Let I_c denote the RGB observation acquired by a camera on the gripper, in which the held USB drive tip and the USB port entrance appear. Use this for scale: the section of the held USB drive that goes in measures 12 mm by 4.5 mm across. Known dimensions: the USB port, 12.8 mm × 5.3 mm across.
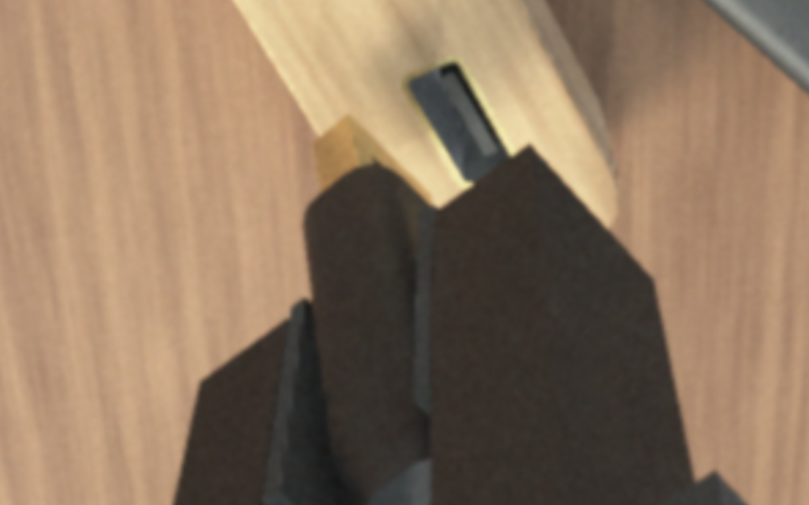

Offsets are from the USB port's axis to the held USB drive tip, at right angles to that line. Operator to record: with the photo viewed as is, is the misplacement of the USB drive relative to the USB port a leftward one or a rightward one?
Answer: Leftward

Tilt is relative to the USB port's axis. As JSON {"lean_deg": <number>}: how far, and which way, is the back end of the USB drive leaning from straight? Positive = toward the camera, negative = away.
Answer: {"lean_deg": 3}

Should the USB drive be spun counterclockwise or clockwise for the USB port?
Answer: Clockwise

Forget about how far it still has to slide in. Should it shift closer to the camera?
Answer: Yes

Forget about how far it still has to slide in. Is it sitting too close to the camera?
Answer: No

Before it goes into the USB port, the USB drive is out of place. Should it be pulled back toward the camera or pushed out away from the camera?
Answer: Pulled back

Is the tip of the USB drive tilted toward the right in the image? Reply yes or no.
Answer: no

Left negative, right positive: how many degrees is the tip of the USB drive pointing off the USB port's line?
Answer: -6°
